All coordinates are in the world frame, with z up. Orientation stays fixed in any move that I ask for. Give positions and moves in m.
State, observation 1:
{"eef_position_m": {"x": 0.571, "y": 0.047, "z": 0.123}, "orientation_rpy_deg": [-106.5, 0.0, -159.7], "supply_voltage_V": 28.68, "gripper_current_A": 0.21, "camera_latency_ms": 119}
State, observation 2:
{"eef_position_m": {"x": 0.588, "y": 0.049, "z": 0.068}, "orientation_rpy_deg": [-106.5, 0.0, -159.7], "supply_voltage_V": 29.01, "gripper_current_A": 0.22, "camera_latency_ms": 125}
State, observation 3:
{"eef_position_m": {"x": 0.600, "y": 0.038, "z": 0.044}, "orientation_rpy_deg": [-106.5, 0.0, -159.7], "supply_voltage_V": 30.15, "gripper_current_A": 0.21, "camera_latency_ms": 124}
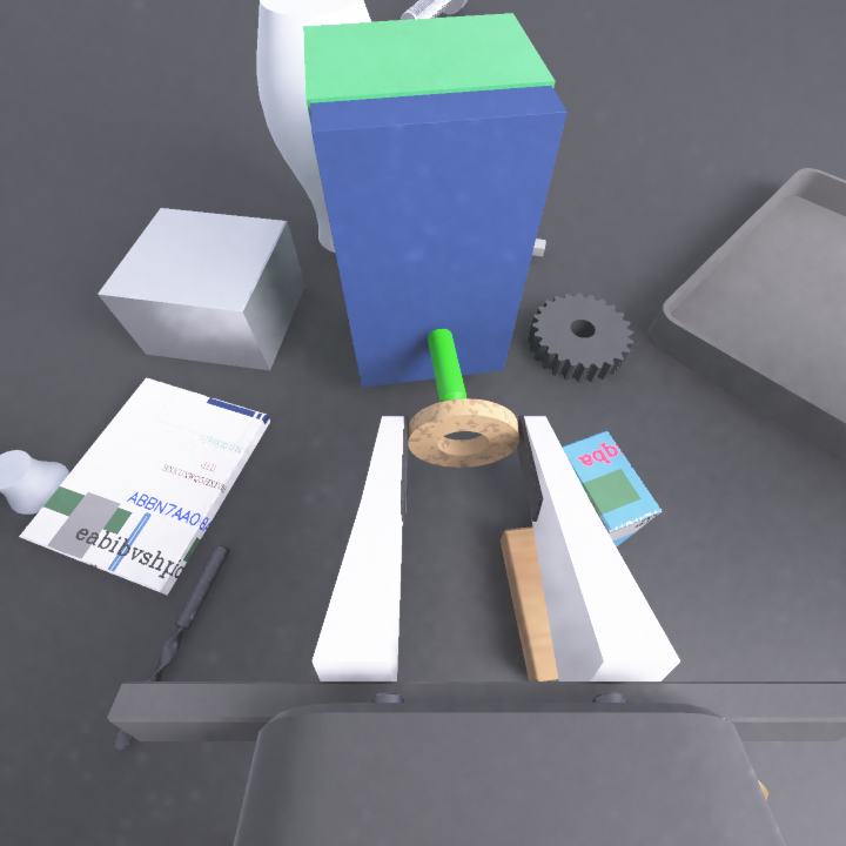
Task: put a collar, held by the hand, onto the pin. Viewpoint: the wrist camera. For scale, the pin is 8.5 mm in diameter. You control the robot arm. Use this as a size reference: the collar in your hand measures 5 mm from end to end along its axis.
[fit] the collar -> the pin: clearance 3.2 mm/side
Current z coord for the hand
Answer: 0.044 m
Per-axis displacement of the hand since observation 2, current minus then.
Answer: {"x": 0.012, "y": -0.011, "z": -0.024}
